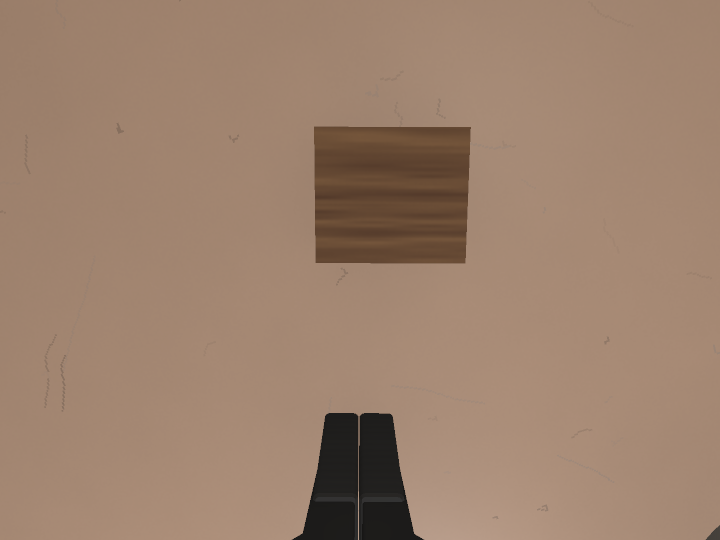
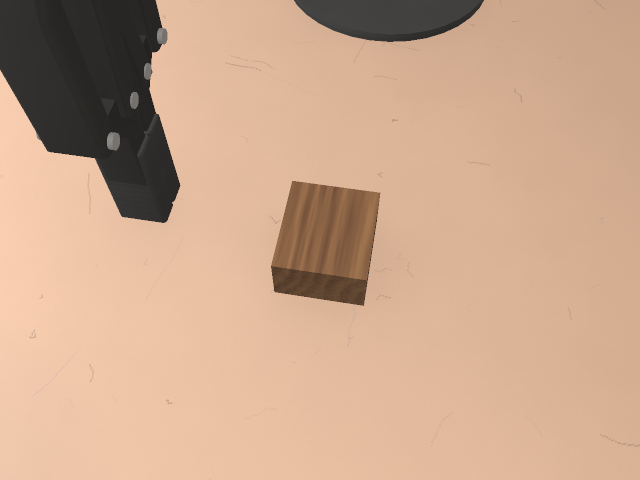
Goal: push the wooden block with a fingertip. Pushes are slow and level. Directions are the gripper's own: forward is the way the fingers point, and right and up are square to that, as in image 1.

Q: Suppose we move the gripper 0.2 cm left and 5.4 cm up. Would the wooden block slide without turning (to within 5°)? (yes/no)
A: no
